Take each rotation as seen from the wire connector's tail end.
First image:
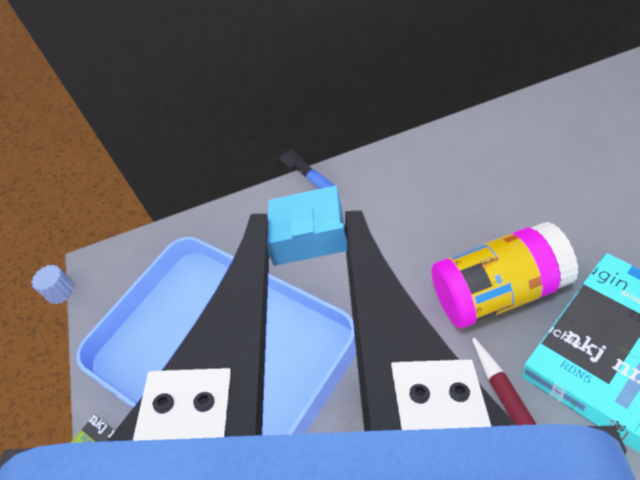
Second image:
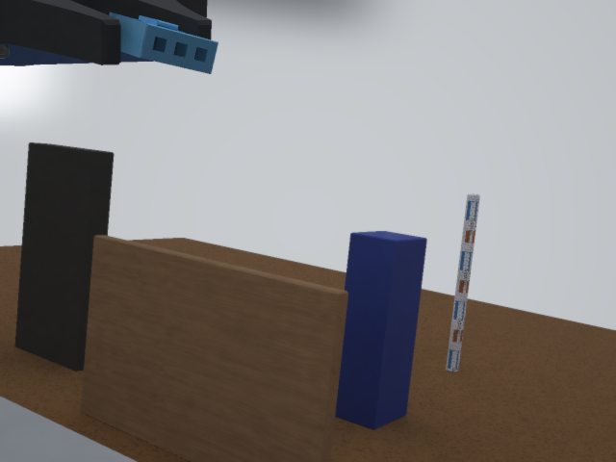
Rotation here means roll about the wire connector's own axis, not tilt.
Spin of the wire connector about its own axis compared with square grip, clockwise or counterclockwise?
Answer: Counterclockwise

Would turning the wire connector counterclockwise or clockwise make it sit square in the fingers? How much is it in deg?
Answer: 13 degrees clockwise

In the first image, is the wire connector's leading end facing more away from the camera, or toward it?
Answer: Away
